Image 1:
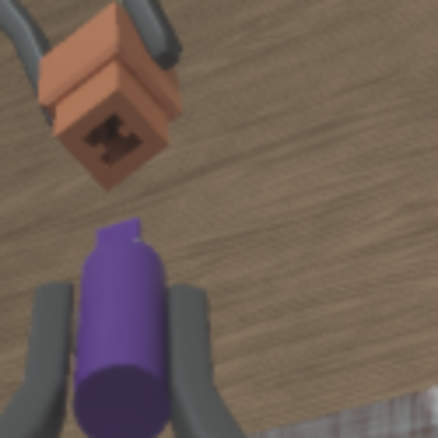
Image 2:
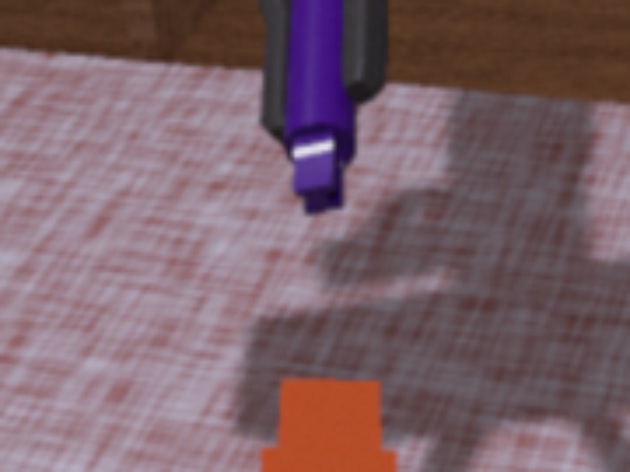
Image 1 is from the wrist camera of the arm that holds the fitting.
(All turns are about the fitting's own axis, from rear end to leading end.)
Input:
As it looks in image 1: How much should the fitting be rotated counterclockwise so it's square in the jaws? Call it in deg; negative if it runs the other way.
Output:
-21
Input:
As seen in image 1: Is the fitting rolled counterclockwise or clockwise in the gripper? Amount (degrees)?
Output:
21° counterclockwise
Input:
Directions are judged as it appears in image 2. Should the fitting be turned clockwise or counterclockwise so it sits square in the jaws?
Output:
Counterclockwise
